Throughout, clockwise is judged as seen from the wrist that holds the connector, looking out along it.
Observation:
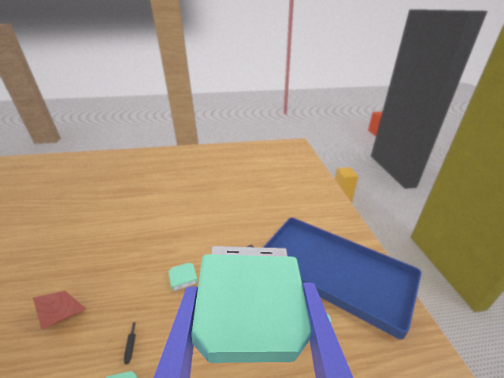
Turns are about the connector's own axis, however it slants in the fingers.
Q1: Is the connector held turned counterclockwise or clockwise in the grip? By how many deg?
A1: clockwise, 6°
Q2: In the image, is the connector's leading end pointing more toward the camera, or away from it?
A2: away
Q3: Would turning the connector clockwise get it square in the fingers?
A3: no
